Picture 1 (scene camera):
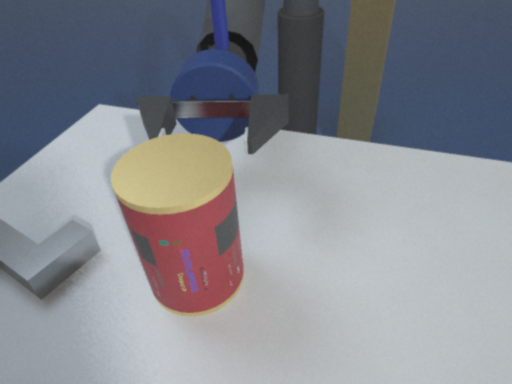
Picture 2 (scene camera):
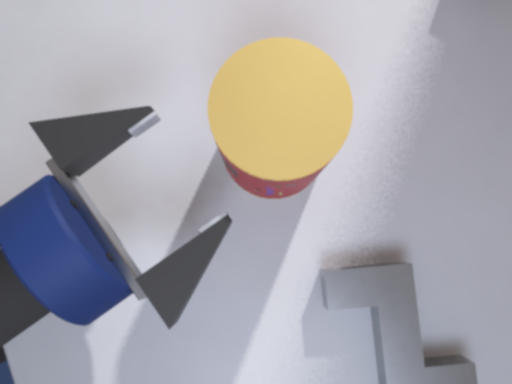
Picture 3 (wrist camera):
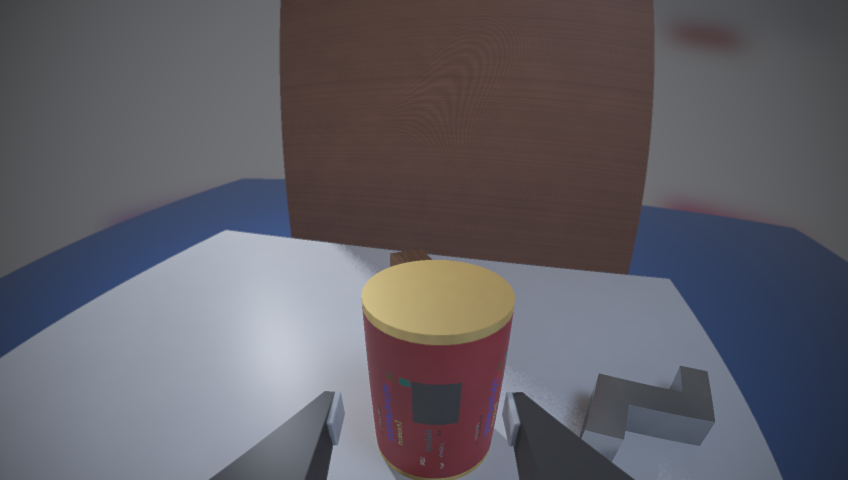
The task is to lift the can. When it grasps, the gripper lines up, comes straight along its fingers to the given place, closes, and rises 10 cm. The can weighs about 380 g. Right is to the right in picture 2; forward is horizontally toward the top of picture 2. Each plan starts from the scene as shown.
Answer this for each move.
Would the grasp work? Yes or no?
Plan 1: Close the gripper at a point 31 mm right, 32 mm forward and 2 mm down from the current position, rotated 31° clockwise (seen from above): No
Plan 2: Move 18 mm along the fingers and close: No
